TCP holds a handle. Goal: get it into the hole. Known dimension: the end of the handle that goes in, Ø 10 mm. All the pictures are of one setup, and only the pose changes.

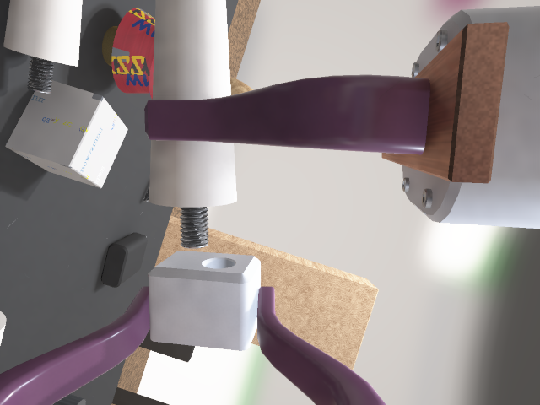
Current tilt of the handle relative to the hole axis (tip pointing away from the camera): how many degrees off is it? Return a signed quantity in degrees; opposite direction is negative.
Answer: 0

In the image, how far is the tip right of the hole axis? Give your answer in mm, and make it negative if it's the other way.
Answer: -8.5

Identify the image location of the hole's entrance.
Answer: (219, 262)

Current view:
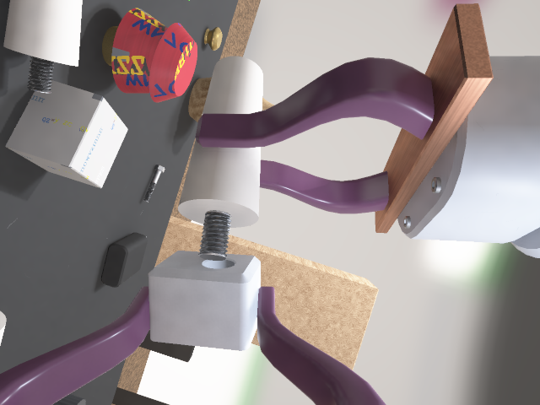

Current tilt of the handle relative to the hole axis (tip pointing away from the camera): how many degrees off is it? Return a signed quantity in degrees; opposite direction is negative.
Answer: -31

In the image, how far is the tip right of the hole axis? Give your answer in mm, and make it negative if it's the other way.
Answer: -2.3

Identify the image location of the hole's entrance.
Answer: (219, 262)

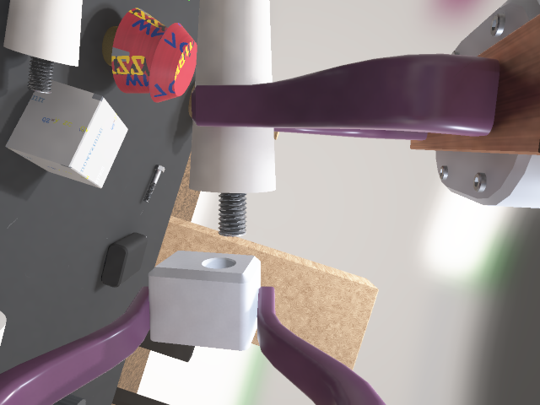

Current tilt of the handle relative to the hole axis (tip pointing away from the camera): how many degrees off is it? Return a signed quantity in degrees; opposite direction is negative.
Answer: -1

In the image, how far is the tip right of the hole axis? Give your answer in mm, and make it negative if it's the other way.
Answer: 4.6

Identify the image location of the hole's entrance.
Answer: (219, 262)

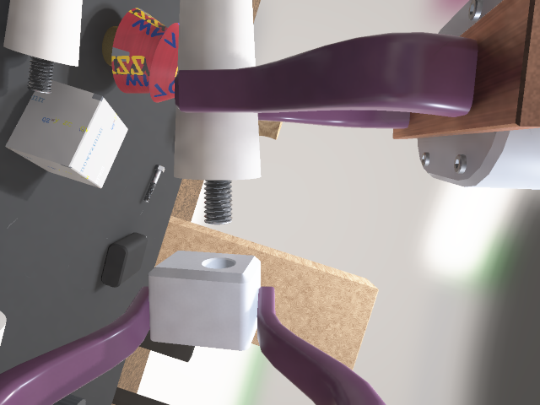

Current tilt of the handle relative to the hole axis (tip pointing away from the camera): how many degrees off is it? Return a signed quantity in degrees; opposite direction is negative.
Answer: 0

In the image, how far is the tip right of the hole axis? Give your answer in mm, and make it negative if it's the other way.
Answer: -0.3

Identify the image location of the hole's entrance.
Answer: (219, 262)

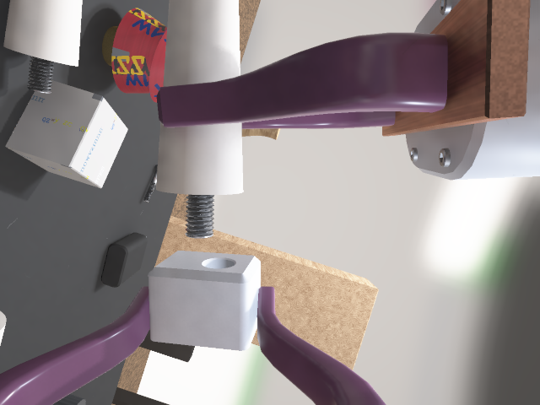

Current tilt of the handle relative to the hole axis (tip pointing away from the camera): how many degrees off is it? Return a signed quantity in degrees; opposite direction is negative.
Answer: -1

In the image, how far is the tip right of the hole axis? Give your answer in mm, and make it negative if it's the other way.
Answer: -6.8

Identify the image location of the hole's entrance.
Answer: (219, 262)
